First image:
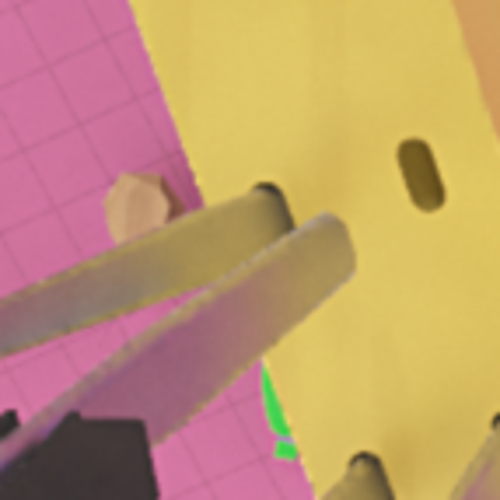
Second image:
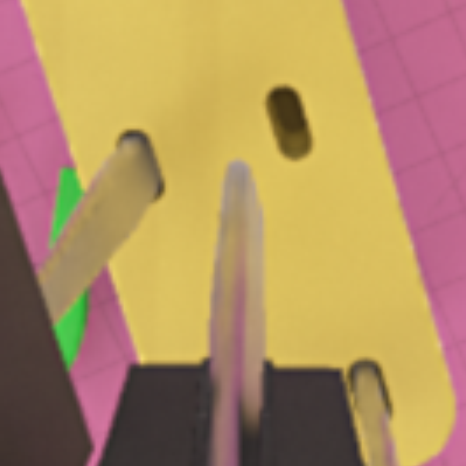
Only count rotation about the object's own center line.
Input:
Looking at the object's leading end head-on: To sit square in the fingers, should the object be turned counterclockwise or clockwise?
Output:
Counterclockwise
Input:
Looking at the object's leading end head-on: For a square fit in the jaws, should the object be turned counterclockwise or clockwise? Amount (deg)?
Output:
17° counterclockwise
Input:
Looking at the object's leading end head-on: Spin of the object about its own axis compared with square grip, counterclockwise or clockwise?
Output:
Clockwise
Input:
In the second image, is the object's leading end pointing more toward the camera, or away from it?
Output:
Away
